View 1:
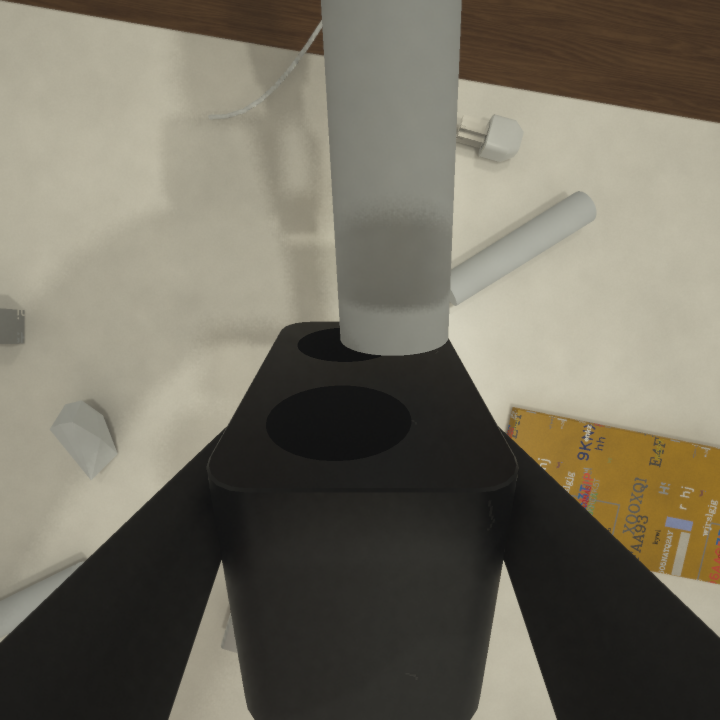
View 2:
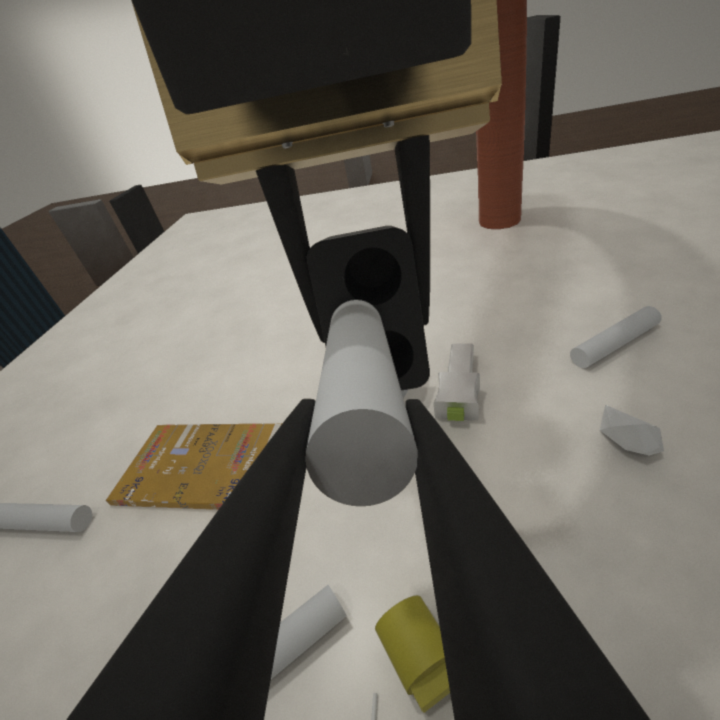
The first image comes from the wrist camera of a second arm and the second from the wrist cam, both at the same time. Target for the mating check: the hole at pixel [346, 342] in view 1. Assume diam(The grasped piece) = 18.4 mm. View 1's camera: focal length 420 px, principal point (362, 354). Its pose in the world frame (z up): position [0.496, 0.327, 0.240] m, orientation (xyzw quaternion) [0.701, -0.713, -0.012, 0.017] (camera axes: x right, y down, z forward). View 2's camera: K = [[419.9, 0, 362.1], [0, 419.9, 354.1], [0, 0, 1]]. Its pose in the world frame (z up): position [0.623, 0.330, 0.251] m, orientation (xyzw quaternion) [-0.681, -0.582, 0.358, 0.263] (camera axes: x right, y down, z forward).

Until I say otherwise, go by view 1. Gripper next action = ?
Tilt the grasped piece's tail end 2° right, pivoting on its tip. Shift the grasped piece 9.0 mm left and 15.9 mm away from the camera. Then push it straight in.
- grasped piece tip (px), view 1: (393, 336)
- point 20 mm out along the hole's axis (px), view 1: (345, 247)
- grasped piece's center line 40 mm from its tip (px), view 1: (391, 61)
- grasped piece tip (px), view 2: (356, 325)
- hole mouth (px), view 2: (386, 356)
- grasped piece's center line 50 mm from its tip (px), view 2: (358, 376)
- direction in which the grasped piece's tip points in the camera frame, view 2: [-0.02, -0.32, 0.95]
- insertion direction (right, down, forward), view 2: [0.01, -0.31, 0.95]
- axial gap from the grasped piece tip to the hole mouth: 7.2 mm
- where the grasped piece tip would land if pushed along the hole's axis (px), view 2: (356, 320)
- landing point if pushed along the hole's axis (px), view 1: (392, 374)
